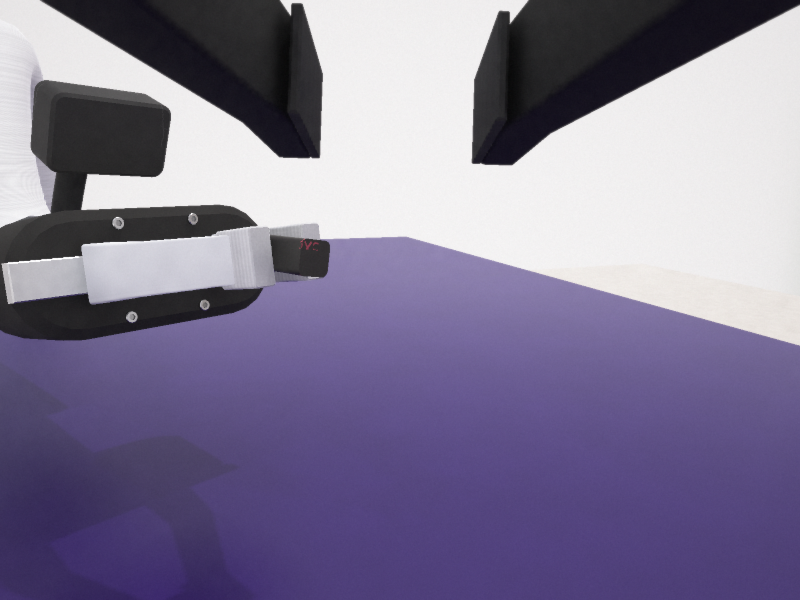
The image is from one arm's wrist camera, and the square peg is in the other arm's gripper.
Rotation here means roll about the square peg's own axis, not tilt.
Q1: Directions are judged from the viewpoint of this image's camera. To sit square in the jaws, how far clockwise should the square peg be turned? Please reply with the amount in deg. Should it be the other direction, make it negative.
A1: -9
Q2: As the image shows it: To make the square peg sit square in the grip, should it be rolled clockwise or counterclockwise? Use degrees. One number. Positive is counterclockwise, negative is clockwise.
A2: 9
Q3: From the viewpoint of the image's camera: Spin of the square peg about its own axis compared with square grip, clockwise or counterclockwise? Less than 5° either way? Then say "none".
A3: Clockwise
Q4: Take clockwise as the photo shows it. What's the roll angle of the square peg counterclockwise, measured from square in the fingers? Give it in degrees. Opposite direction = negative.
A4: -9
